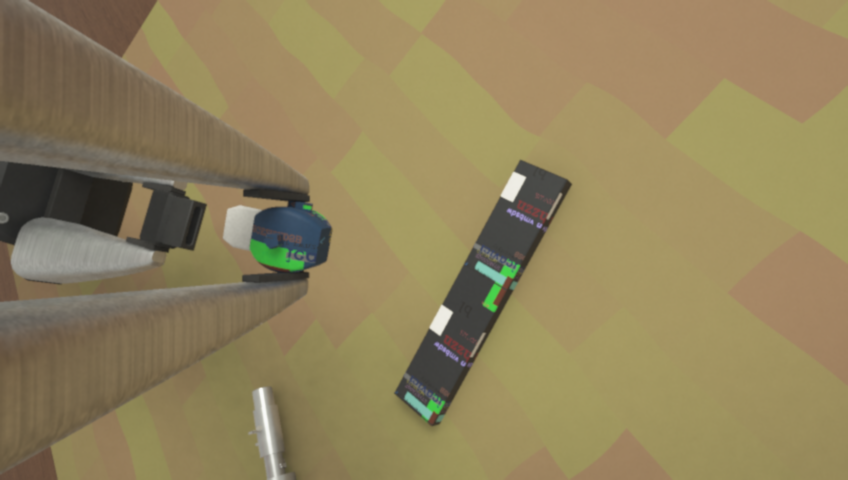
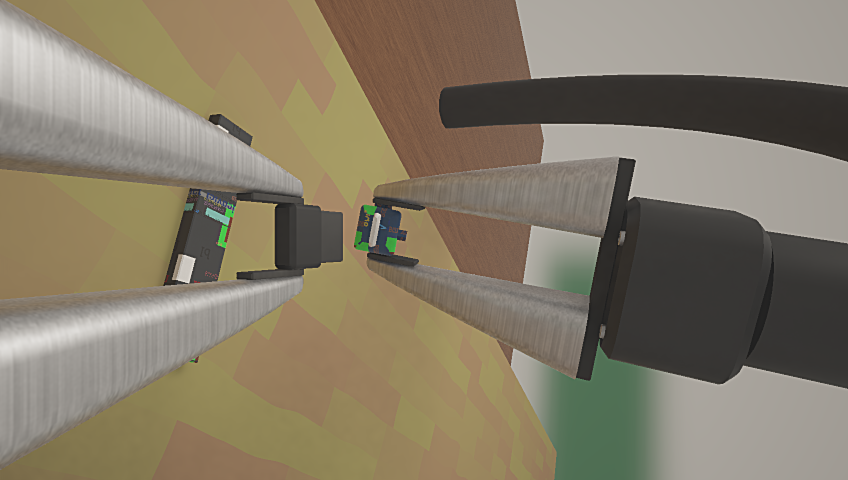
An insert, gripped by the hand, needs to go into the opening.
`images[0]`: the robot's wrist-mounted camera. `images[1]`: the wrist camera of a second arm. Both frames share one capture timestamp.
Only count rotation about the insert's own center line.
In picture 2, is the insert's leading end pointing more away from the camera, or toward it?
toward
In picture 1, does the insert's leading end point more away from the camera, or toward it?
away
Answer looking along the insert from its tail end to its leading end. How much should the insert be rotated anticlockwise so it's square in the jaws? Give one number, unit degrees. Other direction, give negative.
-4
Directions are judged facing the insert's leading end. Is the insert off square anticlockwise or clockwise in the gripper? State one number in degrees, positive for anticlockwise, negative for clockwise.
-4
